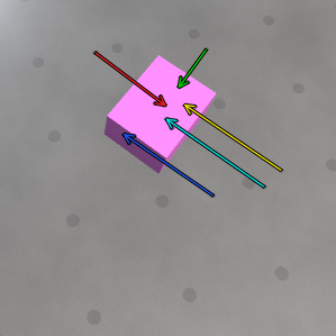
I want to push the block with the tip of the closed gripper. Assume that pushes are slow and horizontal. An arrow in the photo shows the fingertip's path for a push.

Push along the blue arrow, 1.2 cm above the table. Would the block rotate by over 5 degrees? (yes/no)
yes
